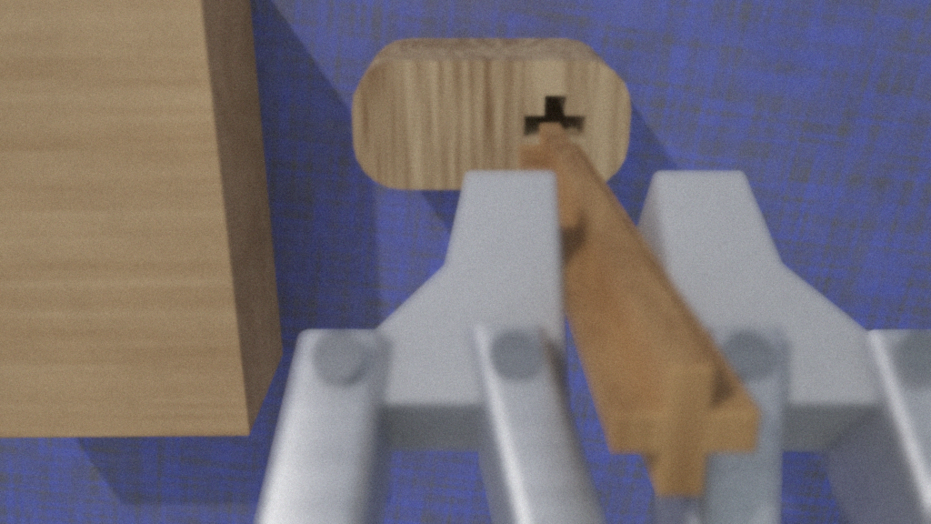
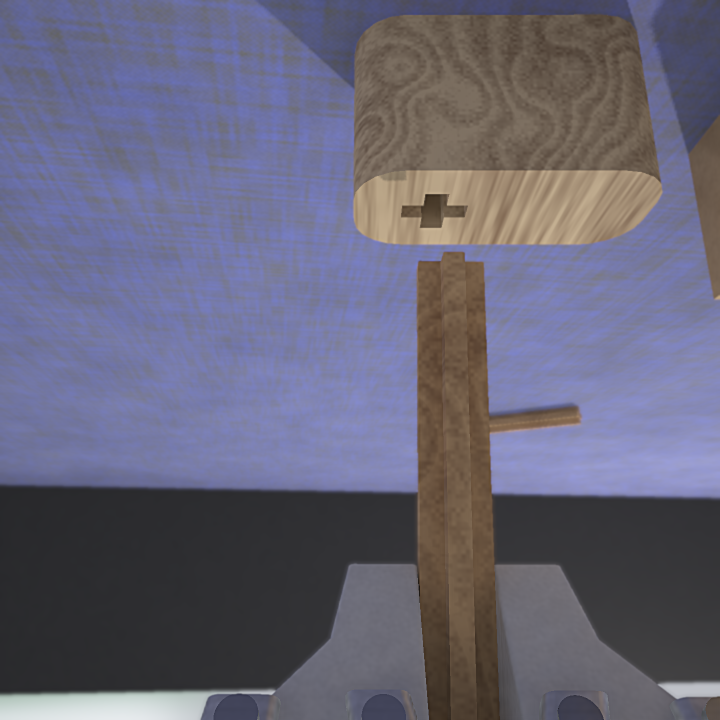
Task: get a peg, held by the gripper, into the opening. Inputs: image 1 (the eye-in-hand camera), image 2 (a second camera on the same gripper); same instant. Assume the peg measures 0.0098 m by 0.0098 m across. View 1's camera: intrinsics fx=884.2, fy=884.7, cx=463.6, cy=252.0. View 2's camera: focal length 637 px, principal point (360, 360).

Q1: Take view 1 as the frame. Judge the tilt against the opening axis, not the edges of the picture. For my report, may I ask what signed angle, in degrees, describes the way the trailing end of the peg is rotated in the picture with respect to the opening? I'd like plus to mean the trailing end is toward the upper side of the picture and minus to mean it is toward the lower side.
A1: +2°
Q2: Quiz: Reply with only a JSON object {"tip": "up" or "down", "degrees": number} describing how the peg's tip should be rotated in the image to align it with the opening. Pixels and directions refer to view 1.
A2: {"tip": "up", "degrees": 2}
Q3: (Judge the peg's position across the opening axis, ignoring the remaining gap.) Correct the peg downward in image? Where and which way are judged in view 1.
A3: No
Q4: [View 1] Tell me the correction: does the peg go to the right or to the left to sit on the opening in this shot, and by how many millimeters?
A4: To the right, 1.9 millimeters
